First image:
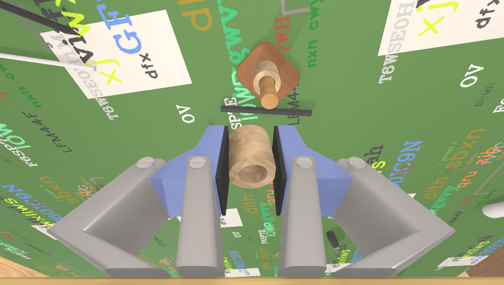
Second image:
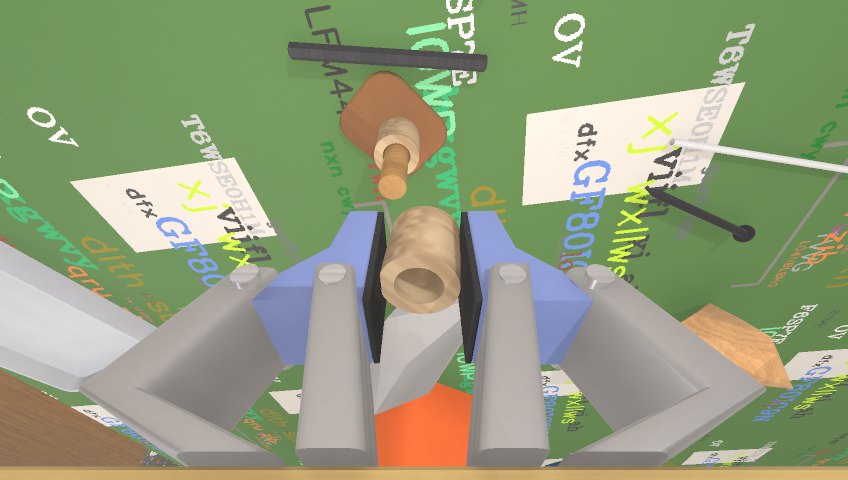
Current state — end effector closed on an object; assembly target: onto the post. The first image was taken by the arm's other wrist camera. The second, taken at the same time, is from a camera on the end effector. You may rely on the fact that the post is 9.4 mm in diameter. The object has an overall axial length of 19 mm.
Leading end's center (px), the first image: [249, 140]
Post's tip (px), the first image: [269, 101]
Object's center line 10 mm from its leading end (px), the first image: [251, 156]
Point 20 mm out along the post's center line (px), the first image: [272, 122]
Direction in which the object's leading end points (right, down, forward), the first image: [-0.09, -0.66, 0.74]
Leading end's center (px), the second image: [425, 234]
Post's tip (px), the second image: [392, 187]
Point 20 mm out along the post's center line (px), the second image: [387, 223]
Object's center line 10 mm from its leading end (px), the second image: [422, 259]
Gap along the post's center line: 29.2 mm
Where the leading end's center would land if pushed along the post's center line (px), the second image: [425, 178]
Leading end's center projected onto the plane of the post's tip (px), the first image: [249, 107]

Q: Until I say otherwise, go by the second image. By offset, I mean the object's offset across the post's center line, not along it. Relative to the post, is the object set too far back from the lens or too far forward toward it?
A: Too far forward toward the lens, 4.3 mm.

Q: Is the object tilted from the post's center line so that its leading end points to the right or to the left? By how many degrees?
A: 5 degrees right

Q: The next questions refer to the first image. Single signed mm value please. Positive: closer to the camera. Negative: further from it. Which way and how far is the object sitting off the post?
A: -2.5

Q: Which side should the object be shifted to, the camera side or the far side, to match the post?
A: The camera side, 2.5 mm.

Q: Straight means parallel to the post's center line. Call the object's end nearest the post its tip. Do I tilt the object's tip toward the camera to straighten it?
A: No.

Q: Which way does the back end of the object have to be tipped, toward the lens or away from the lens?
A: Toward the lens
